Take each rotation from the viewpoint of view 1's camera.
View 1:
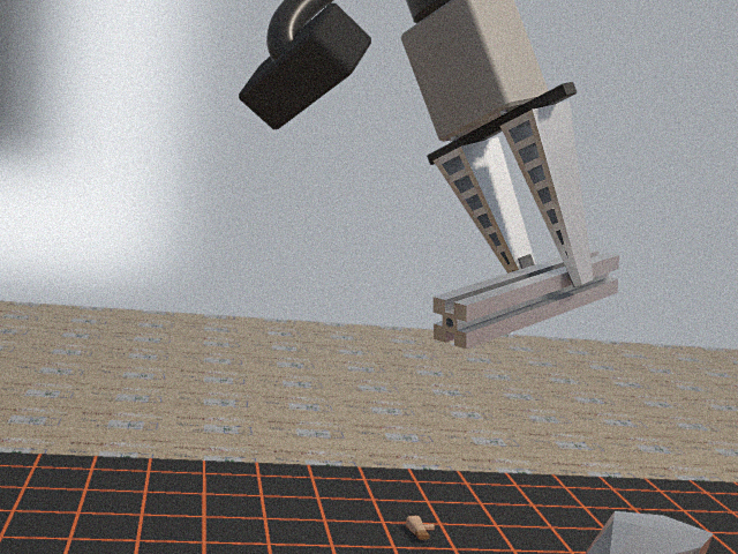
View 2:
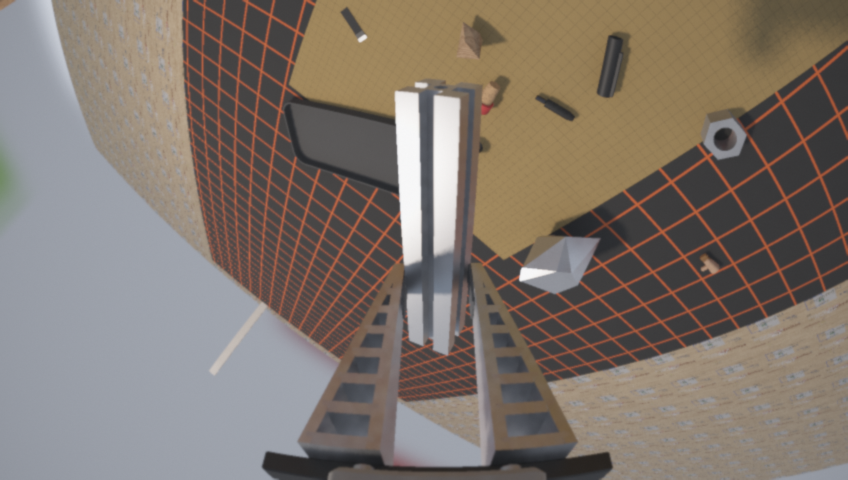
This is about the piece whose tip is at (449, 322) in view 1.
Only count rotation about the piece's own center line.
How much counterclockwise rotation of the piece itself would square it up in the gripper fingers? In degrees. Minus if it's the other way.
25
